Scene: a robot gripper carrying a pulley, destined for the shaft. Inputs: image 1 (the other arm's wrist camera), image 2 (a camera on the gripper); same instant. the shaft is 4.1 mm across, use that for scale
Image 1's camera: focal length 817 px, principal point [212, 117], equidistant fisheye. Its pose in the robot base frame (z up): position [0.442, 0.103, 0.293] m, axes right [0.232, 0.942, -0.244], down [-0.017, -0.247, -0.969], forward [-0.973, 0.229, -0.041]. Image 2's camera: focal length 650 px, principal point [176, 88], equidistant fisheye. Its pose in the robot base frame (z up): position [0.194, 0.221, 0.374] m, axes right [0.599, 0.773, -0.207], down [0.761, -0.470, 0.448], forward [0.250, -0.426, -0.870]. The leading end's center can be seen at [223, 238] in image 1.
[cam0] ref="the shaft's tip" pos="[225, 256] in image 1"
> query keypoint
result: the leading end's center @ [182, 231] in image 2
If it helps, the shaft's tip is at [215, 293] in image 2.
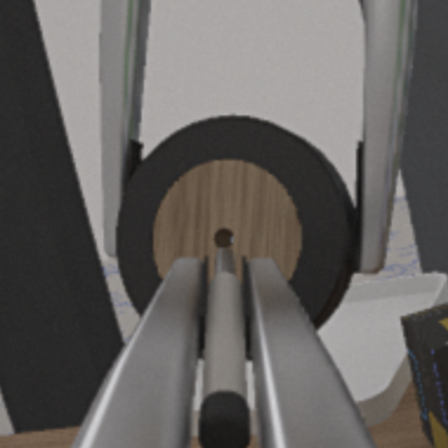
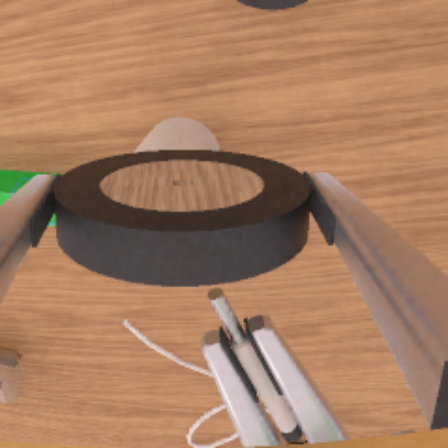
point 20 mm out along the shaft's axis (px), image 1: [225, 231]
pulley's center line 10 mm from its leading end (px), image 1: [238, 239]
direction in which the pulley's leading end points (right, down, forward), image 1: [-0.38, -0.17, -0.91]
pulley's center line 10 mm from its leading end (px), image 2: [182, 191]
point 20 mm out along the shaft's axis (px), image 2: [185, 238]
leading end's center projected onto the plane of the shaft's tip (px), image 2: [212, 288]
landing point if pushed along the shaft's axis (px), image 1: [223, 265]
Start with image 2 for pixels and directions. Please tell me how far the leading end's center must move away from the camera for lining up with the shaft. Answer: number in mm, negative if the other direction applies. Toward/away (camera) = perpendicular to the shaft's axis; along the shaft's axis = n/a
-2.1
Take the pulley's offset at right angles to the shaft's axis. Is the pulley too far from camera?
Yes
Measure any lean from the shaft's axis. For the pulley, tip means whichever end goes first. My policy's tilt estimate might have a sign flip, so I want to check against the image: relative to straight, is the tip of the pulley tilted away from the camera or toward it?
The tip is tilted toward the camera.
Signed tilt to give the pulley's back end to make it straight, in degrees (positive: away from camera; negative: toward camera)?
-12°
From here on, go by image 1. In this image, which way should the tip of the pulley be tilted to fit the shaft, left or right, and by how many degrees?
Right, 22 degrees
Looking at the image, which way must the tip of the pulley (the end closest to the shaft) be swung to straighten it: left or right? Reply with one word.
right
